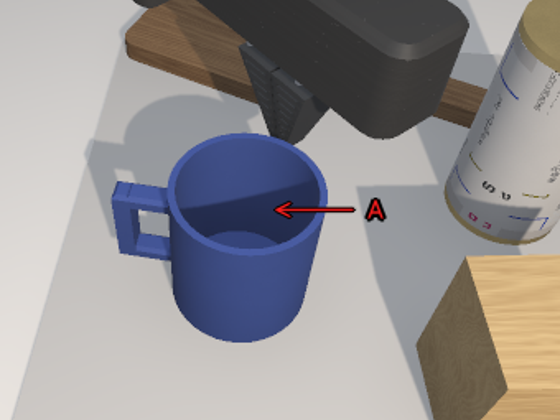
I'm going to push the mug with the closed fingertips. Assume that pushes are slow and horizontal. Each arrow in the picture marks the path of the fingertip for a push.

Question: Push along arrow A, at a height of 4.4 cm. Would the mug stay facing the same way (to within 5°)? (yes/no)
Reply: no
